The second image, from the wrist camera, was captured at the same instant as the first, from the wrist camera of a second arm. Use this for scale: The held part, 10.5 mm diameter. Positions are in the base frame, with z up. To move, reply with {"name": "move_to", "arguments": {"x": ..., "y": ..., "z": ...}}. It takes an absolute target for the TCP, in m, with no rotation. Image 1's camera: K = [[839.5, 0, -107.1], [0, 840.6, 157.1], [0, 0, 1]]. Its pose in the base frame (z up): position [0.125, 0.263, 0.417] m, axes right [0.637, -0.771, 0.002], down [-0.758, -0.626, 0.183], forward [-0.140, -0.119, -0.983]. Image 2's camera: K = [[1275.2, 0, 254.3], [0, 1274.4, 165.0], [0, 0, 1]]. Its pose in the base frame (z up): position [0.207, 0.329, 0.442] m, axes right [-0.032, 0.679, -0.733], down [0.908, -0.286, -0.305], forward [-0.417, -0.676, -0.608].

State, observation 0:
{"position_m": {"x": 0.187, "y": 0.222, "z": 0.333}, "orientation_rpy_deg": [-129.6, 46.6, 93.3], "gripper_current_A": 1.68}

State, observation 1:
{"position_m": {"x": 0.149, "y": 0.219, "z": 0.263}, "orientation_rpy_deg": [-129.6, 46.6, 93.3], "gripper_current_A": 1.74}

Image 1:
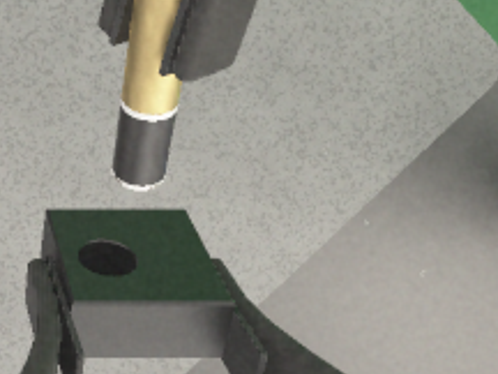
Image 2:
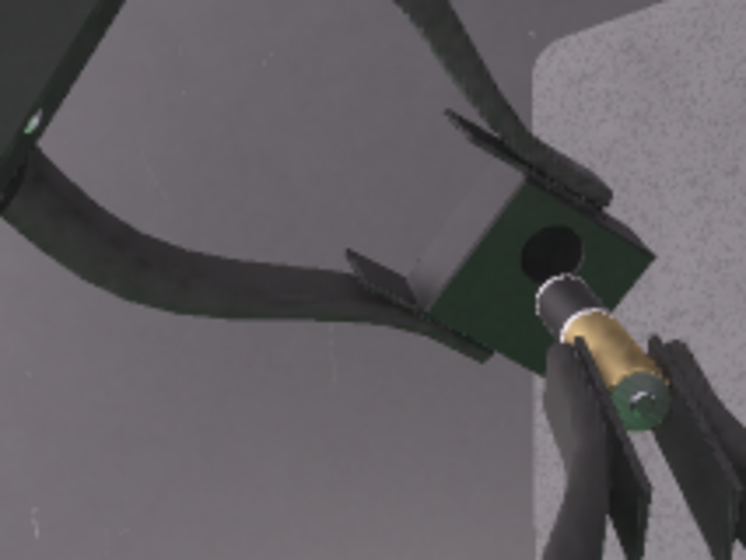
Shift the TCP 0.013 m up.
{"name": "move_to", "arguments": {"x": 0.149, "y": 0.219, "z": 0.276}}

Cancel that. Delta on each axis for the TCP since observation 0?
{"x": -0.038, "y": -0.003, "z": -0.070}

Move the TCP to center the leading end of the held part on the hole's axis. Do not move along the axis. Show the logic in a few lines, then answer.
Now at {"x": 0.149, "y": 0.219, "z": 0.263}
Move by {"x": 0.003, "y": 0.002, "z": -0.010}
x: 0.149 + 0.003 = 0.152
y: 0.219 + 0.002 = 0.221
z: 0.263 - 0.010 = 0.253
=> {"name": "move_to", "arguments": {"x": 0.152, "y": 0.221, "z": 0.253}}
